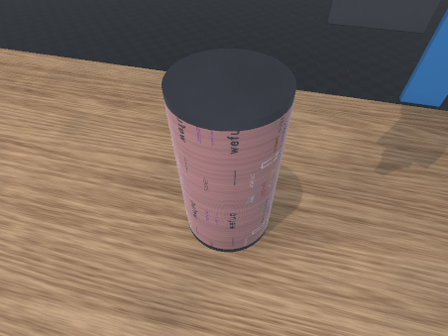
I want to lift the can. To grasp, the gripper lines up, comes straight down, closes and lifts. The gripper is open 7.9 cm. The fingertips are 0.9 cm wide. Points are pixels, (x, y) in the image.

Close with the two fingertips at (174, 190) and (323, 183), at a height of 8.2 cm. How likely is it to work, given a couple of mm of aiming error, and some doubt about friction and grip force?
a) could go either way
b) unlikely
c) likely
b
